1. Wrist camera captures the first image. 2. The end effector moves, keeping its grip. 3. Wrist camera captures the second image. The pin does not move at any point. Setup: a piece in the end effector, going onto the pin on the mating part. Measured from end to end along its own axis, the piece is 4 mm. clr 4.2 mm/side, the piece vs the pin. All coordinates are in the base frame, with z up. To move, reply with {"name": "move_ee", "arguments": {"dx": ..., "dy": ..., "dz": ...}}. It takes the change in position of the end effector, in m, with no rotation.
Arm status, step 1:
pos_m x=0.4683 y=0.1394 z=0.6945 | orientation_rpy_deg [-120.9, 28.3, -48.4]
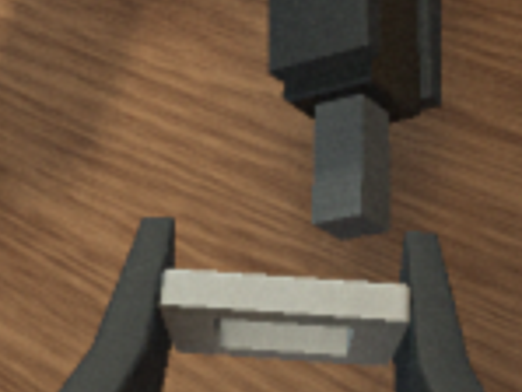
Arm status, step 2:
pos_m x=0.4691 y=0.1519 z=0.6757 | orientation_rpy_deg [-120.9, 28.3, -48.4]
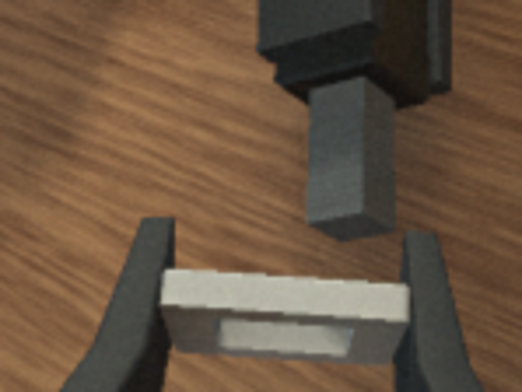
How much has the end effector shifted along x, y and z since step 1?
x=0.0008 y=0.0125 z=-0.0188
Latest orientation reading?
[-120.9, 28.3, -48.4]
